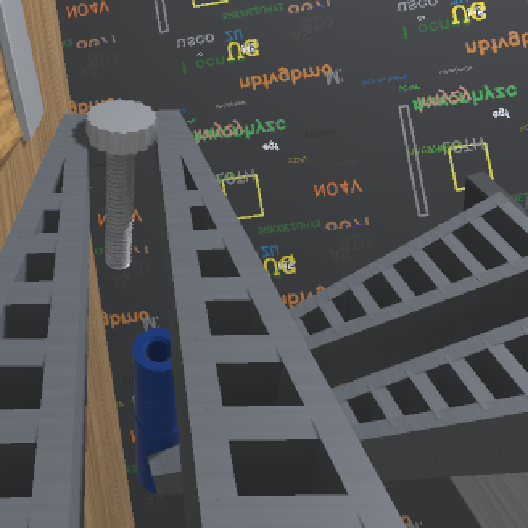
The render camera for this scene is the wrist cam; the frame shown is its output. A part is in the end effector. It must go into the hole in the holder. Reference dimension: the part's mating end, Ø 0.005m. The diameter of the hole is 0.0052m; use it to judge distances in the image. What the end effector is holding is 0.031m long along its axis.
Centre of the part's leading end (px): (118, 261)
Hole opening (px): (158, 349)
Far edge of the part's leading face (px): (118, 252)
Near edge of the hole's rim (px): (158, 359)
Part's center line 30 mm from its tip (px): (121, 122)
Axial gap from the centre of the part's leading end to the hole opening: 26.0 mm
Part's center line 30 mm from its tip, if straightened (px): (112, 128)

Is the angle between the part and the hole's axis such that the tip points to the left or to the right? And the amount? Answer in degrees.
Left, 3°

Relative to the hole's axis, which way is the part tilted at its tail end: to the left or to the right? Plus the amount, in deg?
Right, 3°

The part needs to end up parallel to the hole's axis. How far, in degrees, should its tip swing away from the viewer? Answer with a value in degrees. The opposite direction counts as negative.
4

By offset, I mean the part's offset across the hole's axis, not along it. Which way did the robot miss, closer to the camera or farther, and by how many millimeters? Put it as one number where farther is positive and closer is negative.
-1.3 mm

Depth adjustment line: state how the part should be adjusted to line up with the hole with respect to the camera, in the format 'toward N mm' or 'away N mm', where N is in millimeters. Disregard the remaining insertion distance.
away 1.3 mm
